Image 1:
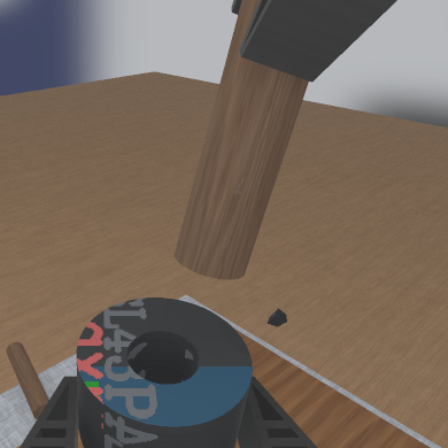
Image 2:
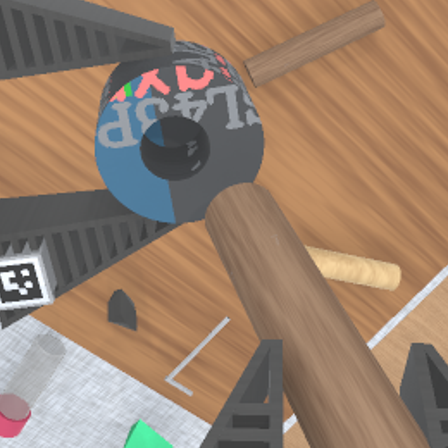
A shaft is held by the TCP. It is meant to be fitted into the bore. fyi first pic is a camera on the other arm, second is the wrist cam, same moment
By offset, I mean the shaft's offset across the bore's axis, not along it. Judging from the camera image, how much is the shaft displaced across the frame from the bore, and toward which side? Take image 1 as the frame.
8 mm toward the right
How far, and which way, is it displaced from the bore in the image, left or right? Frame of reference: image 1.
8 mm right
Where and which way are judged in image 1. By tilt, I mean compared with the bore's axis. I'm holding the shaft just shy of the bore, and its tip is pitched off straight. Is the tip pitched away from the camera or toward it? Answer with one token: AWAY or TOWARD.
TOWARD
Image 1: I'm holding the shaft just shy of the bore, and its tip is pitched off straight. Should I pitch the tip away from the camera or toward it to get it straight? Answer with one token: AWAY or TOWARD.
AWAY
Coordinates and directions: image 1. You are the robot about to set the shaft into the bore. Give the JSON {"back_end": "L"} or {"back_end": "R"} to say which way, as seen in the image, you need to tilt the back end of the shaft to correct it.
{"back_end": "L"}
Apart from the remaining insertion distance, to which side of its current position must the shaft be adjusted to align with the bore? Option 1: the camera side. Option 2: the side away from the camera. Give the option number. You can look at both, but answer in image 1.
1
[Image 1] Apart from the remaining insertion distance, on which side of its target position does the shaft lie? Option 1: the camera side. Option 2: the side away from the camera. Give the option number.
2
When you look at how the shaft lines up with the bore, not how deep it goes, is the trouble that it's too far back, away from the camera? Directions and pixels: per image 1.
Yes
